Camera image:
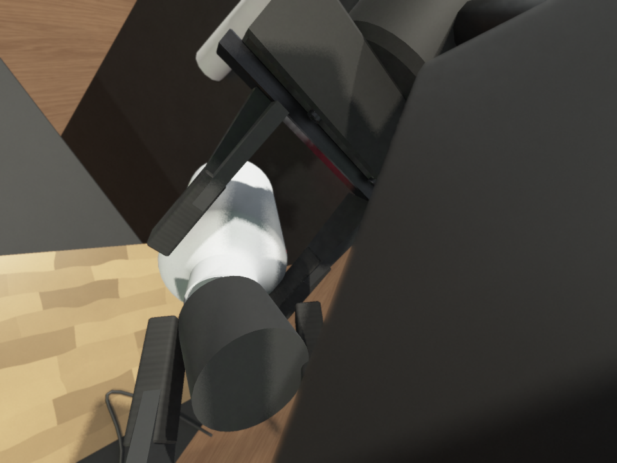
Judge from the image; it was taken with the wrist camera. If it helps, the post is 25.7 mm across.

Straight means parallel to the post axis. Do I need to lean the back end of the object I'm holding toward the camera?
No.

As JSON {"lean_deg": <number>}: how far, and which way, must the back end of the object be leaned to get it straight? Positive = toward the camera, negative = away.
{"lean_deg": -11.6}

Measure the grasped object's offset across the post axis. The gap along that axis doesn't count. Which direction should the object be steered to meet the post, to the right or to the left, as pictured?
It should be steered to the left.

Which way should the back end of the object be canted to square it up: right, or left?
It should be canted left.
